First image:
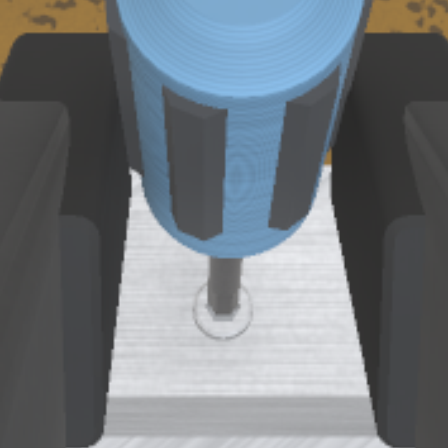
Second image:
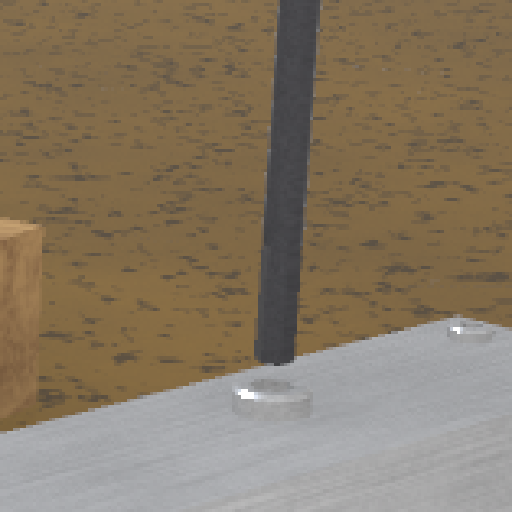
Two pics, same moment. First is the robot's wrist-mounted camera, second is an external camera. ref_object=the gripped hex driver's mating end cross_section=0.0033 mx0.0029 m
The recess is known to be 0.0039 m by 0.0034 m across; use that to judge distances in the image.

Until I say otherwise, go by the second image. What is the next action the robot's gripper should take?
It's lined up and straight, so slide it straight in.
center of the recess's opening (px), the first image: [223, 306]
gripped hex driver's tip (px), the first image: [223, 302]
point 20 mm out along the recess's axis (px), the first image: [225, 262]
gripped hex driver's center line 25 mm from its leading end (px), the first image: [226, 242]
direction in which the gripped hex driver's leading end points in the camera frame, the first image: [0.00, 0.45, 0.89]
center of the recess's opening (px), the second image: [272, 385]
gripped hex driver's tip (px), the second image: [273, 361]
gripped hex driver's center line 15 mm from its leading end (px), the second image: [286, 183]
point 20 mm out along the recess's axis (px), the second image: [288, 147]
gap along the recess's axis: 2 mm
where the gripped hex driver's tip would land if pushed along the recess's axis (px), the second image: [272, 385]
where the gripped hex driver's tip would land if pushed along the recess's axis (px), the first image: [222, 306]
